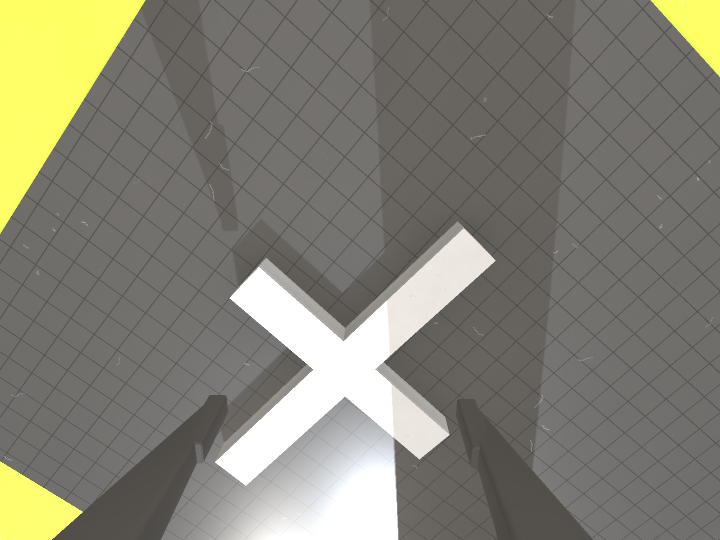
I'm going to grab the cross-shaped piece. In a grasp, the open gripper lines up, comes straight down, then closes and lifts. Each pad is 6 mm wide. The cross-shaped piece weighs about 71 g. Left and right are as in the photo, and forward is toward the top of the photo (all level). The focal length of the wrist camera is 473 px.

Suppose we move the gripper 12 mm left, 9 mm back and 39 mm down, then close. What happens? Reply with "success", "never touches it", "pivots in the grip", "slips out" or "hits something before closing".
success

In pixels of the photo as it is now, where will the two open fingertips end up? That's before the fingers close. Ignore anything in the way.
[227, 372] and [415, 375]
